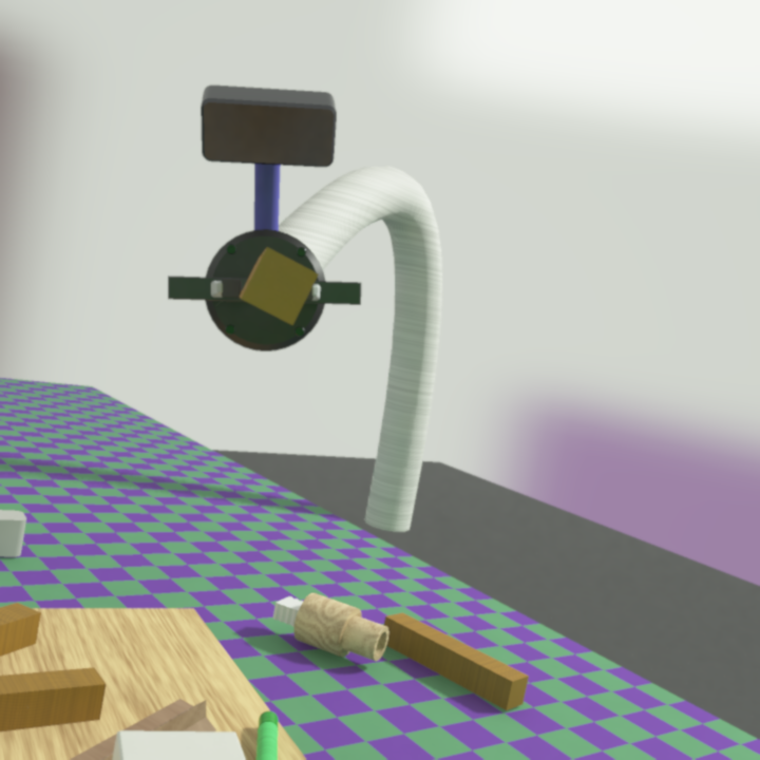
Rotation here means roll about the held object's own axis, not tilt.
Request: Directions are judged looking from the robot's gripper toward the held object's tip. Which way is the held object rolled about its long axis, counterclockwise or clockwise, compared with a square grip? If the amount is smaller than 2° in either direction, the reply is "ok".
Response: counterclockwise
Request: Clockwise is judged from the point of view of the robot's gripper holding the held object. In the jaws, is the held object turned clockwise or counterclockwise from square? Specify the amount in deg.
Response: counterclockwise, 26°
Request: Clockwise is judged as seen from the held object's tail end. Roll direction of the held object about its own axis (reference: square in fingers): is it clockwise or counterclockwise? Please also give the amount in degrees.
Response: counterclockwise, 26°
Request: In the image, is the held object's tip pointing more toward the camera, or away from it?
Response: toward
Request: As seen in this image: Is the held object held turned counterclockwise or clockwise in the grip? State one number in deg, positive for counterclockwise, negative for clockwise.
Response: -26
